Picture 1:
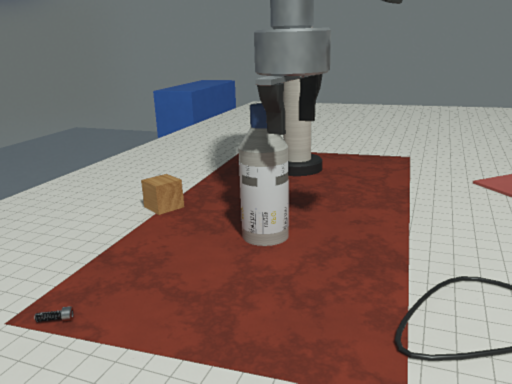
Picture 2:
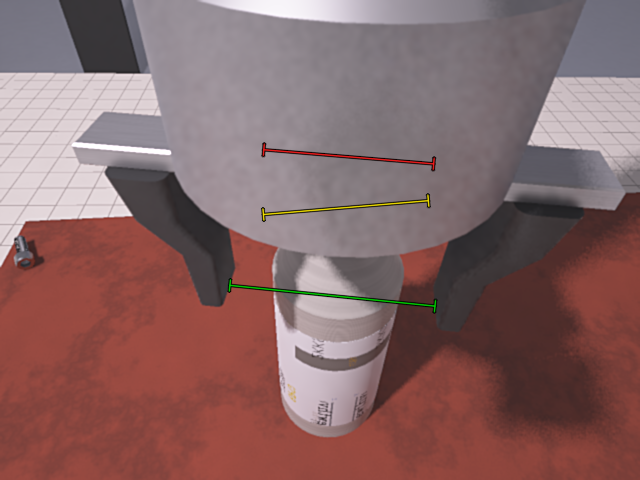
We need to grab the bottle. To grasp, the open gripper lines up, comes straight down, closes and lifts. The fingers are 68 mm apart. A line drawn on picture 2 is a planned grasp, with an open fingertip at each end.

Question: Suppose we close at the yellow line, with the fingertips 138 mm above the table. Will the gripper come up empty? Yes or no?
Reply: No

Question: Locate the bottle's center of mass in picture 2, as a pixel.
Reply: [333, 326]
